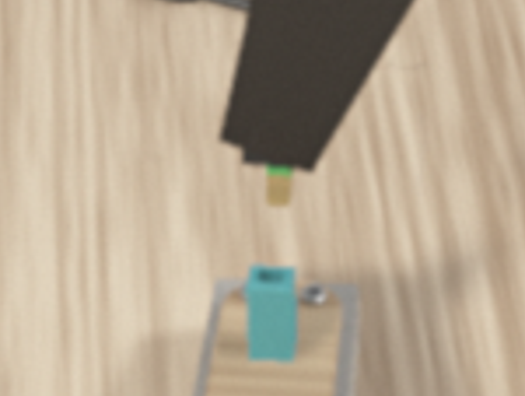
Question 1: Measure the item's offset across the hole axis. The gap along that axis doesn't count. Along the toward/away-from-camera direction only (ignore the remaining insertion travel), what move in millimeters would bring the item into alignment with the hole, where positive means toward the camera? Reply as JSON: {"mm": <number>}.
{"mm": 4.4}

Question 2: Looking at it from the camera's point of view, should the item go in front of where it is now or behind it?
front

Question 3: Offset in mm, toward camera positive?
-4.4 mm

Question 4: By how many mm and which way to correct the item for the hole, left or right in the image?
1.5 mm left

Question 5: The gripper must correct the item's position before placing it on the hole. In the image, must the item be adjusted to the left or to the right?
To the left

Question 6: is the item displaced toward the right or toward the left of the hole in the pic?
toward the right
